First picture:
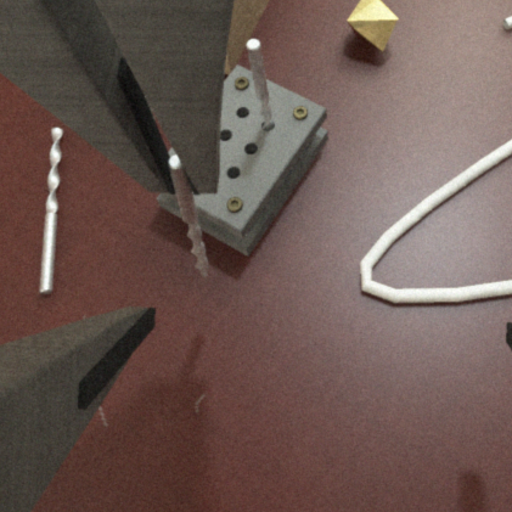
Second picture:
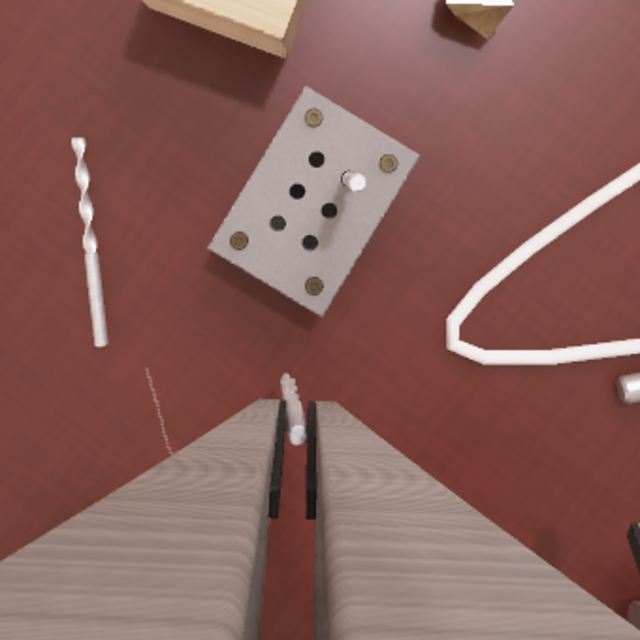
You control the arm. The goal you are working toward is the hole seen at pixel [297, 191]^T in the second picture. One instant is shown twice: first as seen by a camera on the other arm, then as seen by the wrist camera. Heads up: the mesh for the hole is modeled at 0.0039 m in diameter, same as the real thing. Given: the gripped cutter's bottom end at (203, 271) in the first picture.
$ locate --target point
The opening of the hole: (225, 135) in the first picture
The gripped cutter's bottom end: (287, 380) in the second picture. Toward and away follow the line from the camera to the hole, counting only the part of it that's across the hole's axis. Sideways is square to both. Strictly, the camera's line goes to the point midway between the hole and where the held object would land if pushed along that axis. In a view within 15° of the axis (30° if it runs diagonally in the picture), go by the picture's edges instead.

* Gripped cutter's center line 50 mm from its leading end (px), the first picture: (178, 168)
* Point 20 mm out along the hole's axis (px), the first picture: (215, 97)
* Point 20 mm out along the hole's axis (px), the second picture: (296, 194)
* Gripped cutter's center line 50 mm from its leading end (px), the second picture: (297, 432)
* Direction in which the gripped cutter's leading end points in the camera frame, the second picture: [-0.07, 0.06, 1.00]
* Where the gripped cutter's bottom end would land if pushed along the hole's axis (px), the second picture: (288, 373)
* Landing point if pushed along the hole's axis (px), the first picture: (207, 279)
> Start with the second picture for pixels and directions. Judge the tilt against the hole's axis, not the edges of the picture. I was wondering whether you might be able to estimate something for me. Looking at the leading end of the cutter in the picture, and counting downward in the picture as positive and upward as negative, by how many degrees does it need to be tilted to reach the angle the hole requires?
-4°
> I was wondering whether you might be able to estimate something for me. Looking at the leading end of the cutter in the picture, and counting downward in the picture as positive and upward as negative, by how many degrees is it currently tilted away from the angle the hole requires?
+4°
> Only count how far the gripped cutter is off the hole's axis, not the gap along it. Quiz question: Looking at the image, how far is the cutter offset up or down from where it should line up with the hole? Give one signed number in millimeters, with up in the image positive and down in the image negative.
-42.8 mm
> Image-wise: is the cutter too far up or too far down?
Too far down
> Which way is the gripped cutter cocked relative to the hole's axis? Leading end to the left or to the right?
Left
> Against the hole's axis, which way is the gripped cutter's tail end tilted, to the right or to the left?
Right
